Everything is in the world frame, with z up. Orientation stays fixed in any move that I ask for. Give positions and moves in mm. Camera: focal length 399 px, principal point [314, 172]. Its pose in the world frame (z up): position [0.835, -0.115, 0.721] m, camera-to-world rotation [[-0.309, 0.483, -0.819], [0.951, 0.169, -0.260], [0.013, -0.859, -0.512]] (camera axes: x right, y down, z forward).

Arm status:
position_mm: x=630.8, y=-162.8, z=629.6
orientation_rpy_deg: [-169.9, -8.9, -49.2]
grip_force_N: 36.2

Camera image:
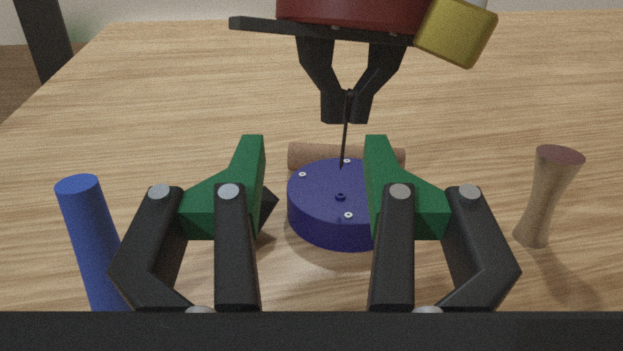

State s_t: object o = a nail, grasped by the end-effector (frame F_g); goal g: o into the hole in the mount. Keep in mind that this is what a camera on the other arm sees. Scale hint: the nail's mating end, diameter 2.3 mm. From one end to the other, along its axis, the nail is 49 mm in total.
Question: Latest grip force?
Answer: 36.2 N

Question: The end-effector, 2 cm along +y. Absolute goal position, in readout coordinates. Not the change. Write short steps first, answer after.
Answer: Now at x=630.8, y=-162.8, z=629.6
Move by x=0.0, y=20.0, z=0.0
x: 630.8 + 0.0 = 630.8
y: -162.8 + 20.0 = -142.8
z: 629.6 + 0.0 = 629.6
Answer: x=630.8, y=-142.8, z=629.6

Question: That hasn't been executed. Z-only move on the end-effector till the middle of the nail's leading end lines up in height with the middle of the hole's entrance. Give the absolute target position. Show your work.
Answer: Now at x=630.8, y=-162.8, z=629.6
Move by x=0.0, y=0.0, z=-19.9
x: 630.8 + 0.0 = 630.8
y: -162.8 + 0.0 = -162.8
z: 629.6 - 19.9 = 609.7
Answer: x=630.8, y=-162.8, z=609.7
